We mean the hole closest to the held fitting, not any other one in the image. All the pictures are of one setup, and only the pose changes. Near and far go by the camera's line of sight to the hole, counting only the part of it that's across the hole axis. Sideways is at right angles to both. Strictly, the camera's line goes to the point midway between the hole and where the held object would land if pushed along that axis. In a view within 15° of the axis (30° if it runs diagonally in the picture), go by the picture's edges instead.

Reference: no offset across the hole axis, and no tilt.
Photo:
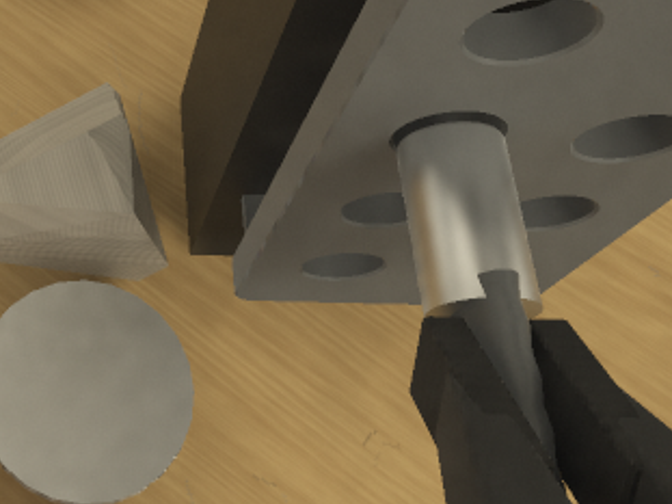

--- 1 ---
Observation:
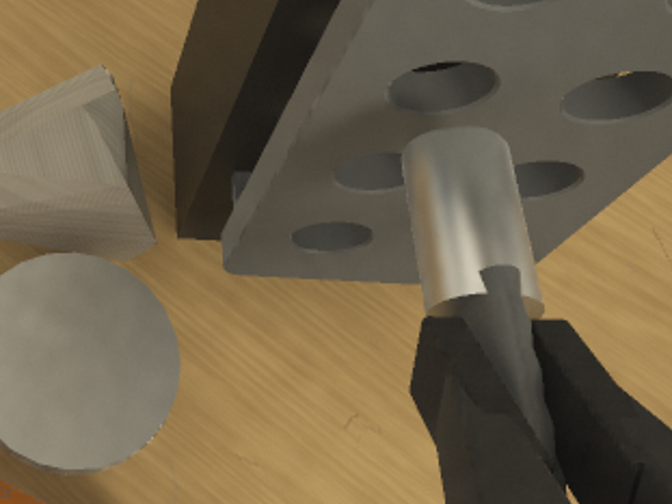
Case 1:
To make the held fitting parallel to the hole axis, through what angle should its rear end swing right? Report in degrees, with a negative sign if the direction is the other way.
0
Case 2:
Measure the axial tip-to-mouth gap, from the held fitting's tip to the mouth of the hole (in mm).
8.7

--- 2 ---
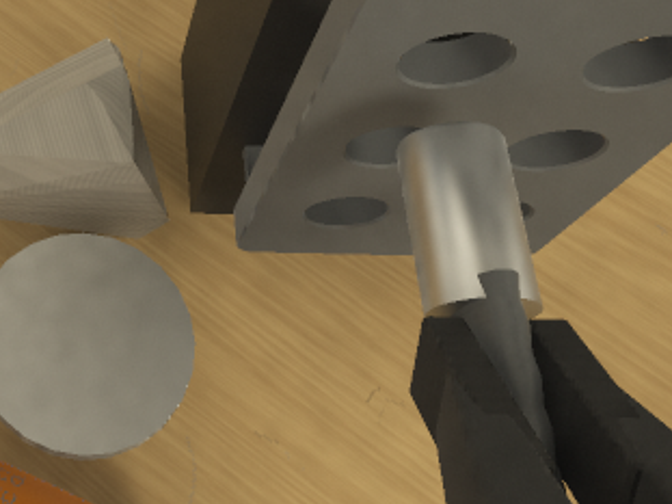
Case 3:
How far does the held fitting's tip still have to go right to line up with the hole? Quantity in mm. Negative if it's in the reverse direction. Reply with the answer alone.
2.9
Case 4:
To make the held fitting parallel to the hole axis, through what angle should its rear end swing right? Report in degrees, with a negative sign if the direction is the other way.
0
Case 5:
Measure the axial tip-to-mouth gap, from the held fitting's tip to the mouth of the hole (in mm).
8.7
